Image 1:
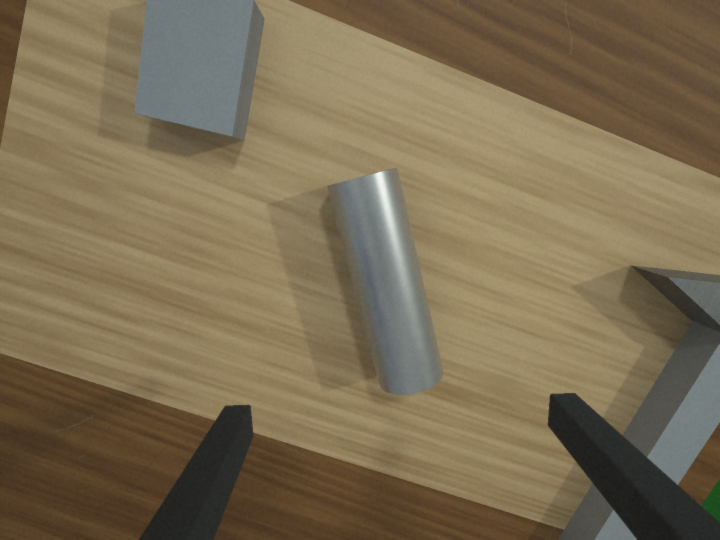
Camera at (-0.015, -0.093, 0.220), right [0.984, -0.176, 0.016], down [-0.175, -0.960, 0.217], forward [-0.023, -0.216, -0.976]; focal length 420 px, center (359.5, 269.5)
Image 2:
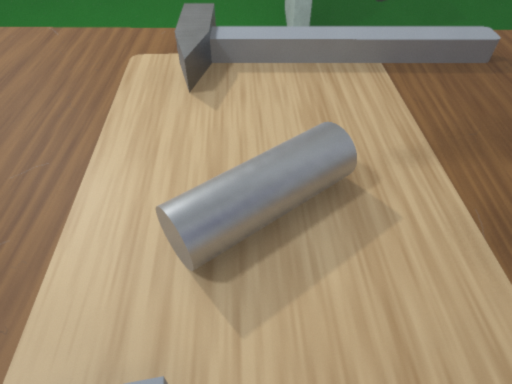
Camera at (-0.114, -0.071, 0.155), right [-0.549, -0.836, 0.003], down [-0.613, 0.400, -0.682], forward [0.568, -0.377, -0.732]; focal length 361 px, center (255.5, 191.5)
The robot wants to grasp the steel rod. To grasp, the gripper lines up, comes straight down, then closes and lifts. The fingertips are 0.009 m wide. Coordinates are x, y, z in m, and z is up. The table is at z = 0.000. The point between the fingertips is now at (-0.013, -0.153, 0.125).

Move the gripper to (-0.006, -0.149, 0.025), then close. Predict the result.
It slips out of the fingers as they lift.

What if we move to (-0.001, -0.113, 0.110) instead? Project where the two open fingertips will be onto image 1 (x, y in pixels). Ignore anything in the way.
(274, 246) and (557, 236)
